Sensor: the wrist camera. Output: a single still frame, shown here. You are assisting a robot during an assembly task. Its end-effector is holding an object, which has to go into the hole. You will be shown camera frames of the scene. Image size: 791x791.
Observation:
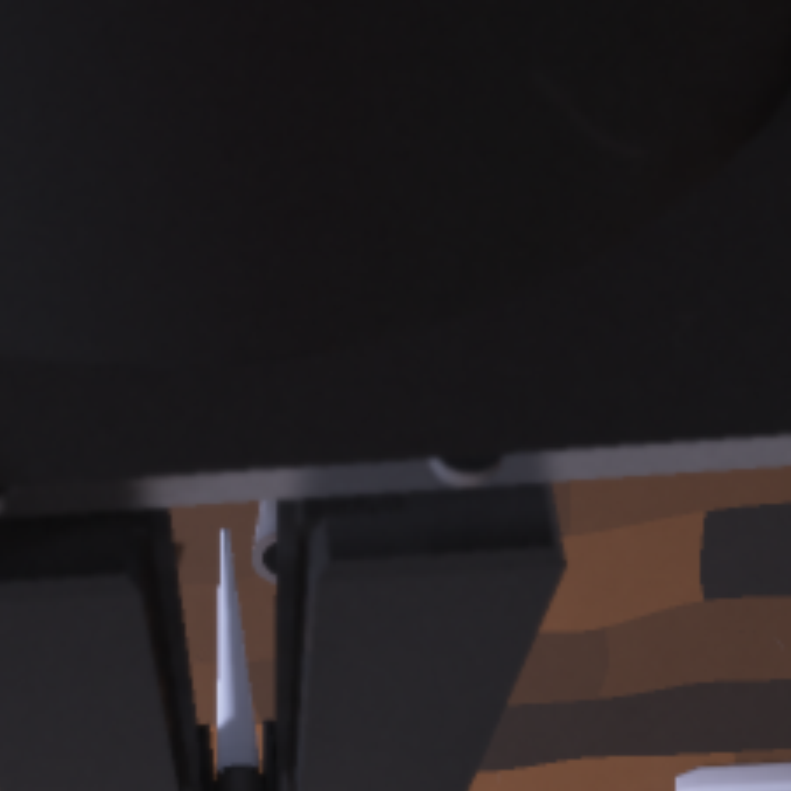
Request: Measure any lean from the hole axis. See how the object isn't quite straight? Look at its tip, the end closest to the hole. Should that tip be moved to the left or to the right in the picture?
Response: Right

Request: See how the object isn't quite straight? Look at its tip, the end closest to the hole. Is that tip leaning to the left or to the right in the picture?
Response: Left

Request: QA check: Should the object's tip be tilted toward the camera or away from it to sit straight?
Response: The tip should be tilted 11° away from the camera.

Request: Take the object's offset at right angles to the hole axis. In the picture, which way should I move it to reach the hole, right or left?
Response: right

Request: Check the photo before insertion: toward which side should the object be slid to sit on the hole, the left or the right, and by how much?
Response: The right, 10.5 mm

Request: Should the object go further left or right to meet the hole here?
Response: right

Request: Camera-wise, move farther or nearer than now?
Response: Farther

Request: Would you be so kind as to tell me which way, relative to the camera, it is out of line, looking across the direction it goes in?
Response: Toward the camera

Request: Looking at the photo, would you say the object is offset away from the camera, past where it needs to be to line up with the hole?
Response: No
